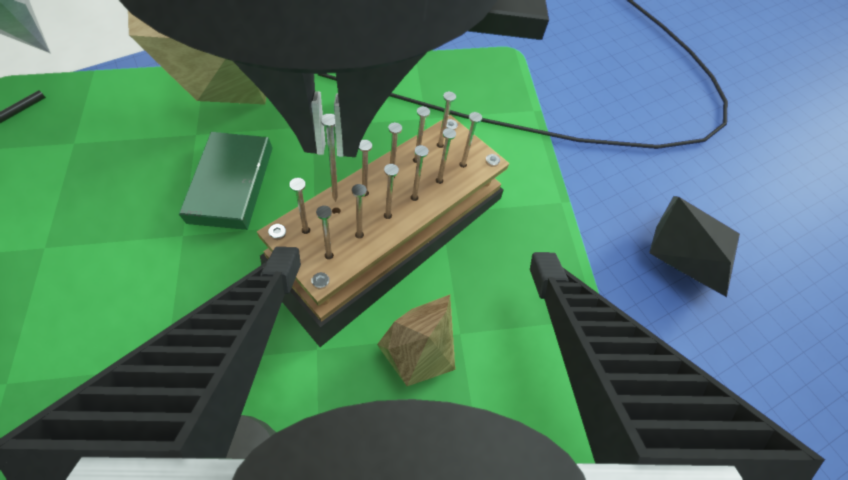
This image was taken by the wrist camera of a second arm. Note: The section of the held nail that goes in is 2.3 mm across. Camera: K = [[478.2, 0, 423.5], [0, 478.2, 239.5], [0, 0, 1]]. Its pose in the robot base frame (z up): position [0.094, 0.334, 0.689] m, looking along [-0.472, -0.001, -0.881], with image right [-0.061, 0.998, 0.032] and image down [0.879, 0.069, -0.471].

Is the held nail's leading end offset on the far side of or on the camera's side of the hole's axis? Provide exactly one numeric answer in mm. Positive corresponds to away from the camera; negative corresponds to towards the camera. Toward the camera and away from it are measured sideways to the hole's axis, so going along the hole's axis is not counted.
0.0
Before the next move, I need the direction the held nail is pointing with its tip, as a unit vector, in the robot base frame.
[0.07, -0.07, -0.99]
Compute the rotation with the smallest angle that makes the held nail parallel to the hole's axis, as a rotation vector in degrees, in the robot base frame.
[0, 0, 0]
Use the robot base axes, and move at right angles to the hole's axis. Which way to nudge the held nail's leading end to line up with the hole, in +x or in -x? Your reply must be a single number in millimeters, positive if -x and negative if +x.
0.0
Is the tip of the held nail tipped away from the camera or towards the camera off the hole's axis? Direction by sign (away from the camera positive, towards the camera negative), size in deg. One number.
0
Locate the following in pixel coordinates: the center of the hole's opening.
[336, 210]
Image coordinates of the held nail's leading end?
[335, 201]
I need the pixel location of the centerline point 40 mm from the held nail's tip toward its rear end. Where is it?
[329, 125]
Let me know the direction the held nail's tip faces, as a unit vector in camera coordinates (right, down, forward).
[-0.11, 0.53, 0.84]
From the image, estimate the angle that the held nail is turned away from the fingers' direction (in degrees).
0 degrees
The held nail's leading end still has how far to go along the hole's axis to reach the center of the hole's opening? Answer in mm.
6.3 mm
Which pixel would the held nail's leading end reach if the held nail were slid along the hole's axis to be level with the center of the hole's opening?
[336, 210]
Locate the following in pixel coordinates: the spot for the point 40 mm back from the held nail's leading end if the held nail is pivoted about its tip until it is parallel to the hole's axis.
[329, 125]
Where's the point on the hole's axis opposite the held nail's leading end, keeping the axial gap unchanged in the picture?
[335, 201]
